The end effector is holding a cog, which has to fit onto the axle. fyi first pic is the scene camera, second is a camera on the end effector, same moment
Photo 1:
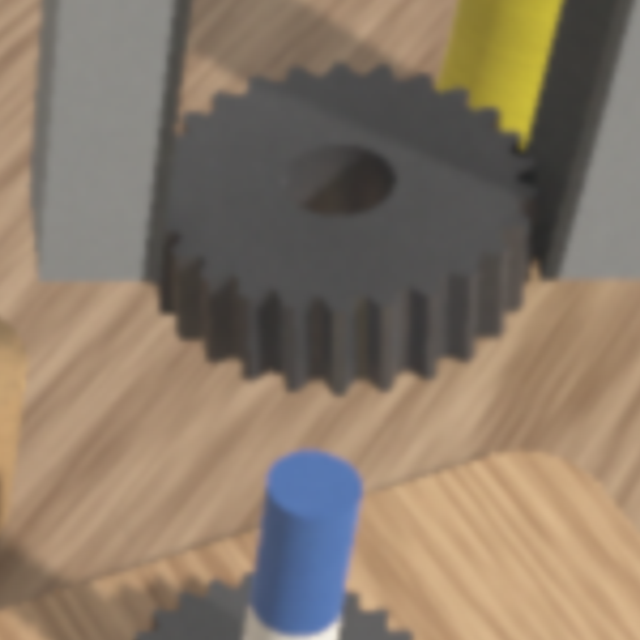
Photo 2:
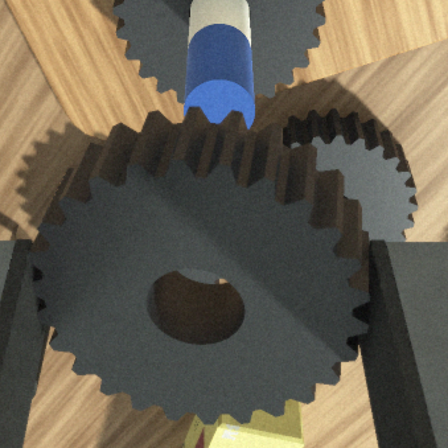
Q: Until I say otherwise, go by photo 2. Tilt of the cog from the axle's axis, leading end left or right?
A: Right
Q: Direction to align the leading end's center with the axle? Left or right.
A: Right
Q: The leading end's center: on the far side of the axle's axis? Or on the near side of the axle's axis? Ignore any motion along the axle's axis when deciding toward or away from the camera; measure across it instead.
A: Far side
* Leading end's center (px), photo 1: (339, 264)
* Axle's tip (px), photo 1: (314, 484)
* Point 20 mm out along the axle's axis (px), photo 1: (335, 355)
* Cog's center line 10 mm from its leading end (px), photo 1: (339, 190)
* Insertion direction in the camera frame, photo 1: [-0.06, 0.70, 0.72]
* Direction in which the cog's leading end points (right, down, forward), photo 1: [0.07, 0.69, 0.72]
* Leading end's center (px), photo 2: (208, 248)
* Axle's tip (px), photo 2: (219, 112)
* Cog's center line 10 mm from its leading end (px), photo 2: (196, 300)
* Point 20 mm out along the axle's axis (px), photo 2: (219, 184)
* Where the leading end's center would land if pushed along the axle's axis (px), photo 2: (211, 115)
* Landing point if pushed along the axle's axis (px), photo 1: (304, 488)
